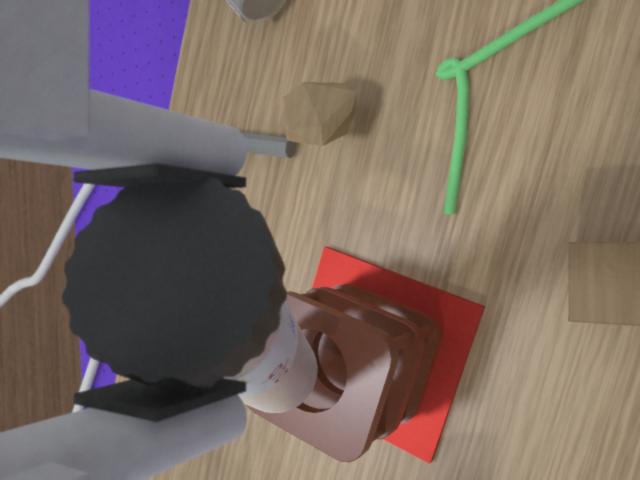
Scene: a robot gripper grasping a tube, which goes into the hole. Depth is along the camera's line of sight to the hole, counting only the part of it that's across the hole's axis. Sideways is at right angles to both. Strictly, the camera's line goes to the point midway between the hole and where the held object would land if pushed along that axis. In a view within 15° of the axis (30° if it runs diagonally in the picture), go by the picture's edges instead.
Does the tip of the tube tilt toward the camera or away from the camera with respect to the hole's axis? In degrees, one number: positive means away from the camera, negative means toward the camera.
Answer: 29
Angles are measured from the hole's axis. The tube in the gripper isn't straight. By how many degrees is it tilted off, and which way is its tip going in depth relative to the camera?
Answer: 29°, tip away from the camera
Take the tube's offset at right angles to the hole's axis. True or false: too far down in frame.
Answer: False
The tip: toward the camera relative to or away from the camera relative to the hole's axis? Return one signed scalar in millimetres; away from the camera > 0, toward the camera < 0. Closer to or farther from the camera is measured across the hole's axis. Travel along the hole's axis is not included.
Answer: 1.7
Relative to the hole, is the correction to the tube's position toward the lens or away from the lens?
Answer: Toward the lens
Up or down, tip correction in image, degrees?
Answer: Up 10°
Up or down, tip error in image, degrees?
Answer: Down 10°
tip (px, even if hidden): [276, 370]
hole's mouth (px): [309, 370]
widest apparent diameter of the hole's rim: 85 px
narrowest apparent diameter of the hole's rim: 71 px
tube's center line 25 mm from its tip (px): [263, 359]
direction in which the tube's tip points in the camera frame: [0.09, 0.34, 0.94]
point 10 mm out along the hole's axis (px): [294, 376]
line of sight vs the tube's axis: 12°
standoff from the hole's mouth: 16.9 mm
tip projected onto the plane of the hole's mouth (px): [302, 362]
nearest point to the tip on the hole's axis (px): [284, 380]
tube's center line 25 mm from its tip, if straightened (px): [231, 386]
